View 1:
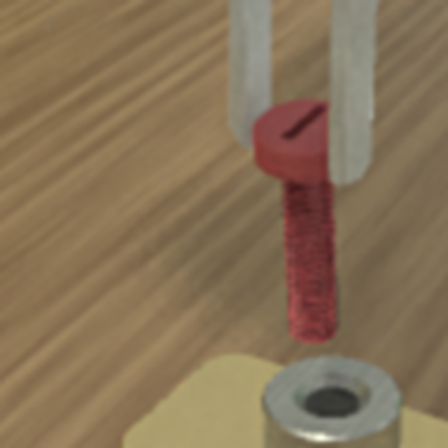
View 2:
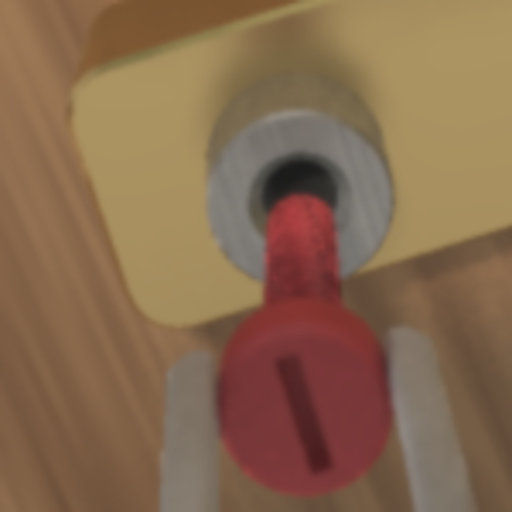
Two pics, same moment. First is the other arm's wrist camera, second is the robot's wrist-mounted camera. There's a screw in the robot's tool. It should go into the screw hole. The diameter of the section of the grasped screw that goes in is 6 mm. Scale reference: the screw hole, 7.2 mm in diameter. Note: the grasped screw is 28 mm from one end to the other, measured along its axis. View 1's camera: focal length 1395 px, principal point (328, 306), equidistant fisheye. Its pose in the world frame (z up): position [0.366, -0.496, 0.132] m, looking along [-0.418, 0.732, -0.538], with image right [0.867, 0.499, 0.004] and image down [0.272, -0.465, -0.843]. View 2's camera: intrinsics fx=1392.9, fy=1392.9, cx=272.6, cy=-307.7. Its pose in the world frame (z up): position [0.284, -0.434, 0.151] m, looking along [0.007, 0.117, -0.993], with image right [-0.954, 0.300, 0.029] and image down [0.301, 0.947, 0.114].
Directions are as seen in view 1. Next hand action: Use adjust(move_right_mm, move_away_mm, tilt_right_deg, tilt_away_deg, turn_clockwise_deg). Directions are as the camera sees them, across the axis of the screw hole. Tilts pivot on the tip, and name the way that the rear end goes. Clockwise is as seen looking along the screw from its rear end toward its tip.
adjust(2.3, 2.8, 2, 5, 0)
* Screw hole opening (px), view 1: (332, 394)
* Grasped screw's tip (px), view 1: (313, 329)
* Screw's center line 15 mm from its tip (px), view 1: (309, 224)
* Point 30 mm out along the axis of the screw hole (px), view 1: (333, 180)
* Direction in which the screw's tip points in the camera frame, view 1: [0.03, 0.79, 0.61]
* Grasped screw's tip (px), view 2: (301, 228)
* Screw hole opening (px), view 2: (300, 202)
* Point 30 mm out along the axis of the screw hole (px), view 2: (321, 404)
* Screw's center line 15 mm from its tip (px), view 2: (302, 314)
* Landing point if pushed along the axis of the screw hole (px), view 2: (294, 166)
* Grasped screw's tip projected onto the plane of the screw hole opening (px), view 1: (313, 408)
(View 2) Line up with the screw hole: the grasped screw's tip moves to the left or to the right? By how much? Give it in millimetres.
0 mm
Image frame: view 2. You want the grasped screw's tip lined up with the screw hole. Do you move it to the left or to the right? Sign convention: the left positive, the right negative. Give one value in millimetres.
0
